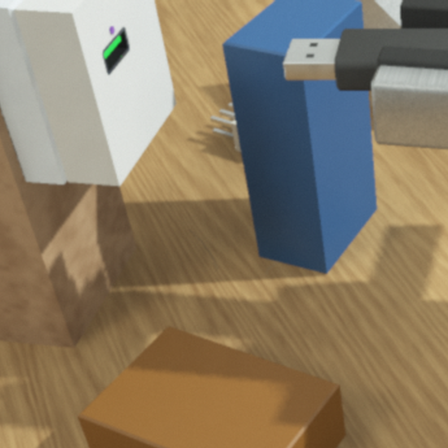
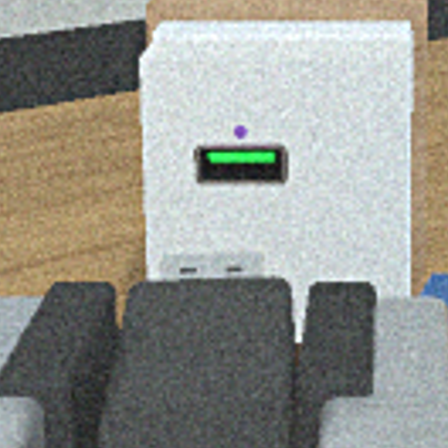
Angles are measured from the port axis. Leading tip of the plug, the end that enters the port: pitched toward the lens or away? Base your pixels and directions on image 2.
Away

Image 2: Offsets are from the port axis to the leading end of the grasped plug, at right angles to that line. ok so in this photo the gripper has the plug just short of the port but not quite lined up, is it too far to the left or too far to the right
too far to the right

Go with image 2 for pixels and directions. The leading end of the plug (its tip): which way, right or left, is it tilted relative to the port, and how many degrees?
Left, 5°

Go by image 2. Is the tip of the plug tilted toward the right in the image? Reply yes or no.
no
